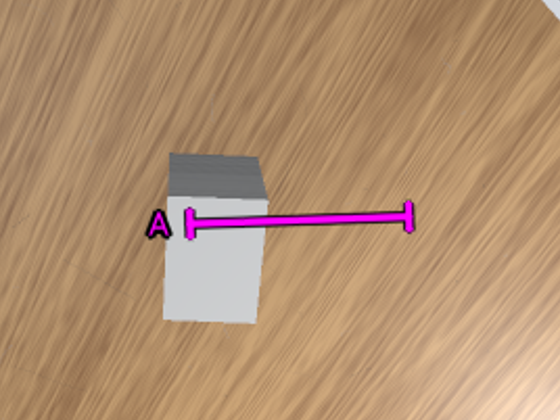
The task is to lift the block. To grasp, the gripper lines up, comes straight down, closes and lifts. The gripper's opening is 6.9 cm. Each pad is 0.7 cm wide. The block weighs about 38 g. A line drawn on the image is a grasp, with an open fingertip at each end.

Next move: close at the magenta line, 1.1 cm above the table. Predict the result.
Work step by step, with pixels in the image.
Open fingertips: (190, 223) and (408, 216)
Way in: a finger hits the block at (165, 246).
Answer: A finger hits the block on the way in.
